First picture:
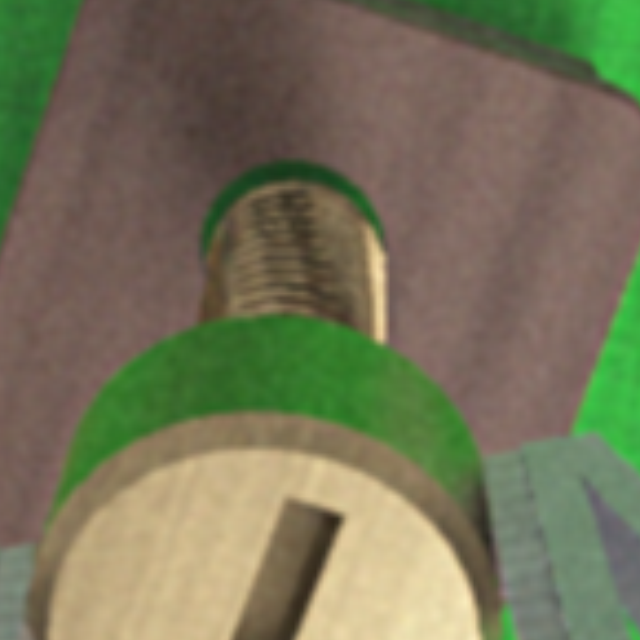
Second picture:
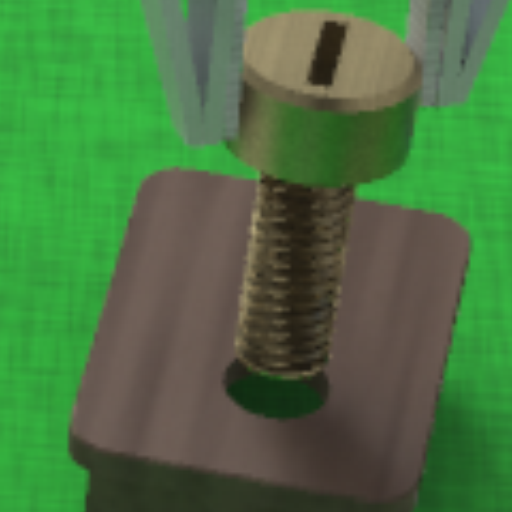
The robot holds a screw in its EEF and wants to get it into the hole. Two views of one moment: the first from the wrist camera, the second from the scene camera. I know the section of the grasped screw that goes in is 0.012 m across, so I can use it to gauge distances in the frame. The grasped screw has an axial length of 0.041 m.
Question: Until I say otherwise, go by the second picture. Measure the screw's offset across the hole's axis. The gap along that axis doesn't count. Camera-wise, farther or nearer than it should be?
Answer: Nearer

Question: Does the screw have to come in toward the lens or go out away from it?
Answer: out

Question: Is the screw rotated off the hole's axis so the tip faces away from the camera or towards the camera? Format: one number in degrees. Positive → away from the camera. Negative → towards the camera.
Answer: -7
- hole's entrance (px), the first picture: (292, 249)
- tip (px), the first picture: (296, 258)
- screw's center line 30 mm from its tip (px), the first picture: (274, 507)
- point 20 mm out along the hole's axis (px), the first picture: (289, 355)
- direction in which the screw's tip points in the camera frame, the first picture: [0.05, -0.24, 0.97]
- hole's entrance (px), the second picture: (276, 384)
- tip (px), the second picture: (281, 355)
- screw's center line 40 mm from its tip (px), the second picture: (326, 62)
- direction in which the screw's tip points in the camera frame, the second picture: [-0.07, 0.74, 0.67]
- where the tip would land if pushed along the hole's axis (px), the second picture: (275, 390)
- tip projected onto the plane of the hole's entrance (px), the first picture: (296, 232)

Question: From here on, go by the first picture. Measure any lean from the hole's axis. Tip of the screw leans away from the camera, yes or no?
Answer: No

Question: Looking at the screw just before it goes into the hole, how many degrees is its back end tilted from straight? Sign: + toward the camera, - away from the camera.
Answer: -7°

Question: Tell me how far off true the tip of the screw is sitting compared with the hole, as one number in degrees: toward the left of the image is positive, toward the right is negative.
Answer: -2°

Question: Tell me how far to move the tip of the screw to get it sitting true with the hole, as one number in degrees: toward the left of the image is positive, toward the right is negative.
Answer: 2°
